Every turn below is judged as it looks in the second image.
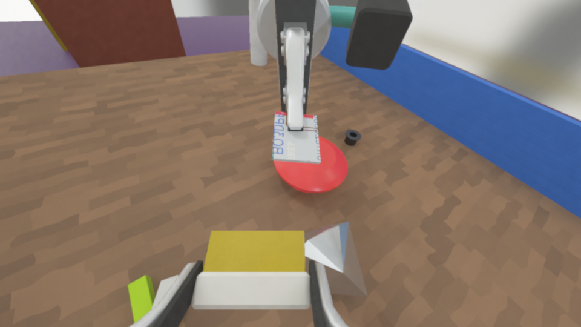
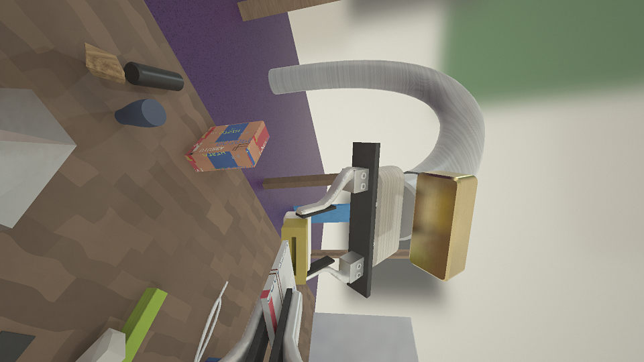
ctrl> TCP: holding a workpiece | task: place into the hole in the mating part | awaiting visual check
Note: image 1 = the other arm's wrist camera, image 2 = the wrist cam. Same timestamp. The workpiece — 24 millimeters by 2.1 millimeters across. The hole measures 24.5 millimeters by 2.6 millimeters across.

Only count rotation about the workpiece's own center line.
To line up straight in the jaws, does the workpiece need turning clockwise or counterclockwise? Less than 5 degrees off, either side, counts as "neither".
clockwise
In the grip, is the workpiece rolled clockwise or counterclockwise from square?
counterclockwise
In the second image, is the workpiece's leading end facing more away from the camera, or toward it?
away
